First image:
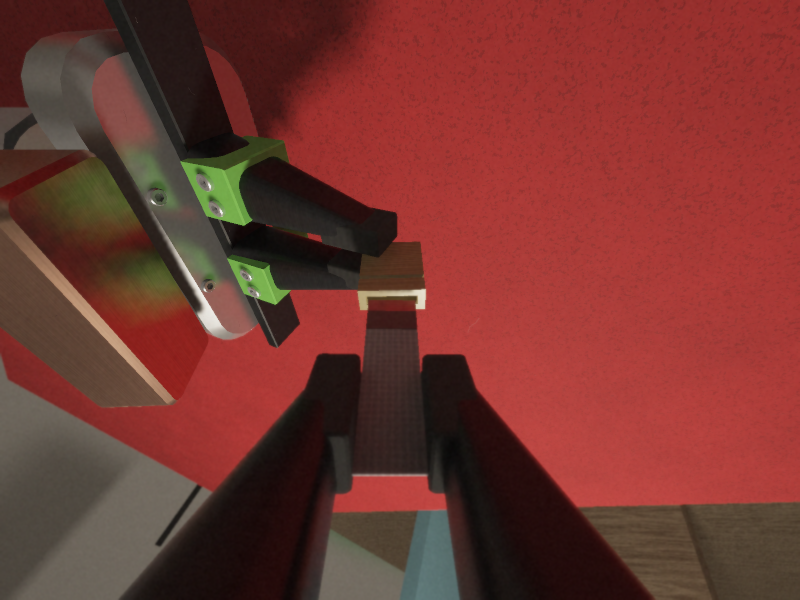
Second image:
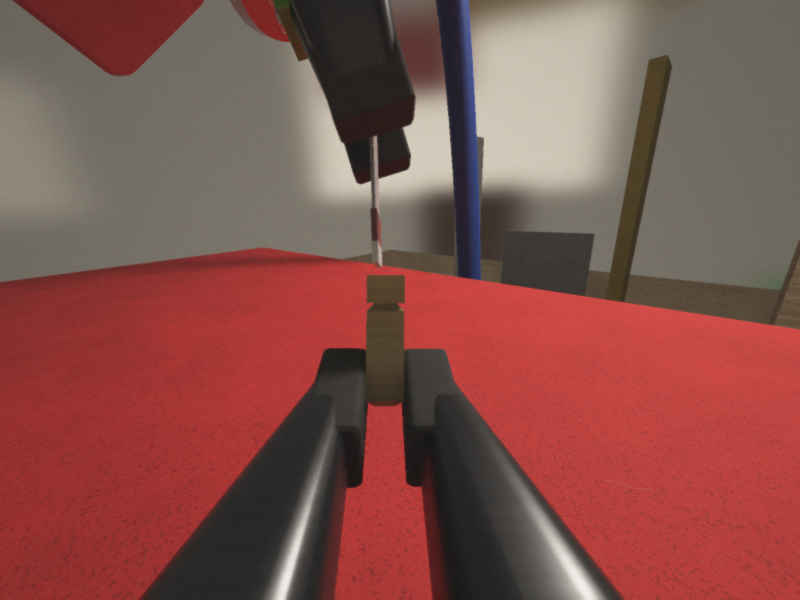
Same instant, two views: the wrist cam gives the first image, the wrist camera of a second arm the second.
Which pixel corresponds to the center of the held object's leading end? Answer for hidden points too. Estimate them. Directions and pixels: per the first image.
[391, 301]
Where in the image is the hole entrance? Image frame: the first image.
[392, 300]
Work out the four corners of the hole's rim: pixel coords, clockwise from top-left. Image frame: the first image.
[366, 297], [416, 296], [416, 302], [367, 304]
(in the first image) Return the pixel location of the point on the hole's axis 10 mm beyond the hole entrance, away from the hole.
[391, 328]
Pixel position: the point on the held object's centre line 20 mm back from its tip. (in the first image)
[391, 365]
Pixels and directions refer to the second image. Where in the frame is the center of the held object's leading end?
[377, 265]
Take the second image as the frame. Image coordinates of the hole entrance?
[385, 277]
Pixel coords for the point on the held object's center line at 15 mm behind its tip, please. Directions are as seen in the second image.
[375, 190]
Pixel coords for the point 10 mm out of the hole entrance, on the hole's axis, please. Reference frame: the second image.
[386, 228]
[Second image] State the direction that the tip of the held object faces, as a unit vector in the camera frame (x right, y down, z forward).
[0.03, 1.00, 0.04]
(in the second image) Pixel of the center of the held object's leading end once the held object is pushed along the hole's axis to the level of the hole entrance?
[377, 277]
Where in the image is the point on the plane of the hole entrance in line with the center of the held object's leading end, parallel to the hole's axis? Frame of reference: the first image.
[392, 295]
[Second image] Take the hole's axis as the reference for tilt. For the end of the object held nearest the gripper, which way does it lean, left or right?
left
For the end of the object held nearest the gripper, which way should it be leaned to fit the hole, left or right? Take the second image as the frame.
right
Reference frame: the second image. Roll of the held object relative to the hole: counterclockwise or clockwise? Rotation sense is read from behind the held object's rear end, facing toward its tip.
clockwise
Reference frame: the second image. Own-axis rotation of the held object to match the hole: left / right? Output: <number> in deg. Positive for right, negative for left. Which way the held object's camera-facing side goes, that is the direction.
2.5
